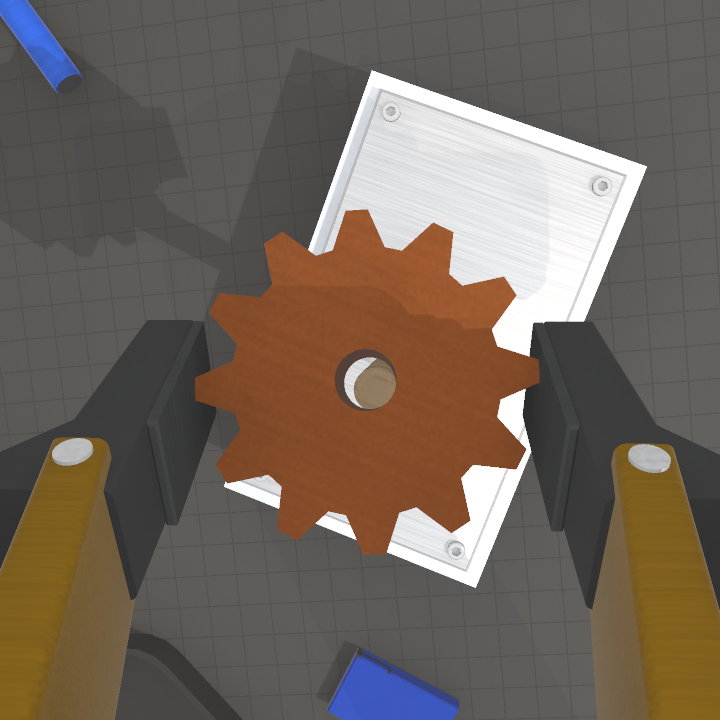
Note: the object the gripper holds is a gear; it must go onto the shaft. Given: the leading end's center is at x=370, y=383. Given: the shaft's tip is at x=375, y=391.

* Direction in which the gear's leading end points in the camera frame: [0.04, 0.05, 1.00]
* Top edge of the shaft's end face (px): x=375, y=376

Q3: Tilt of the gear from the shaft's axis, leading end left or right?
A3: Left

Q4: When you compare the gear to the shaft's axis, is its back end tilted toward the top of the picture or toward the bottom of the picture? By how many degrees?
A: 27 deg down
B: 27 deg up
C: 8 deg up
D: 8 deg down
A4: C

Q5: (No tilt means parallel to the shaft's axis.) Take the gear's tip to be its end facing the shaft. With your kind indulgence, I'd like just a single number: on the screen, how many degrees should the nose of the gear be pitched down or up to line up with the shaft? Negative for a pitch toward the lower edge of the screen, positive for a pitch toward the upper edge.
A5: +8°
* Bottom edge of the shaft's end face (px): x=375, y=405

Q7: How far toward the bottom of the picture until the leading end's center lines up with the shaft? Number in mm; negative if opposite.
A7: +3.2
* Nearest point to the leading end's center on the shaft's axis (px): x=368, y=400

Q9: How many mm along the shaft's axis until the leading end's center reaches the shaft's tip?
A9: Can't tell exactly when looking along the axis: about 8 to 25 mm. A look from the side would settle it.
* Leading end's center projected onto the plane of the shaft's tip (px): x=376, y=375
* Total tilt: 9 deg
